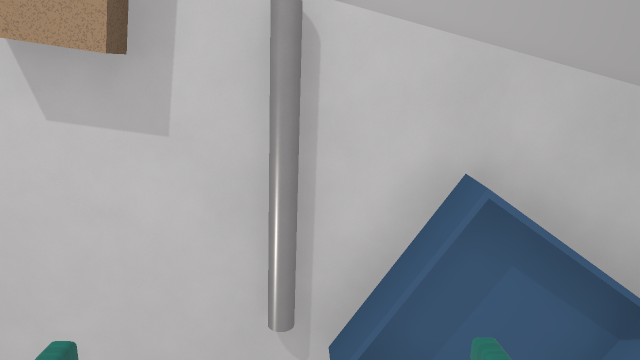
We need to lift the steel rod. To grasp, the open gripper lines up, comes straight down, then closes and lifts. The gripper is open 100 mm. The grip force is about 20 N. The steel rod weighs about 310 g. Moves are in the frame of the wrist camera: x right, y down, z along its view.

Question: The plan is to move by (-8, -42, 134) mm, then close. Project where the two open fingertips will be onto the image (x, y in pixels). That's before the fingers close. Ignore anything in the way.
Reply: (195, 181) and (375, 183)

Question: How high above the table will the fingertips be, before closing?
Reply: 13 mm

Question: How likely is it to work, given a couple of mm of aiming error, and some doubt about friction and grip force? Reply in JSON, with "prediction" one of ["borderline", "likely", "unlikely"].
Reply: {"prediction": "borderline"}
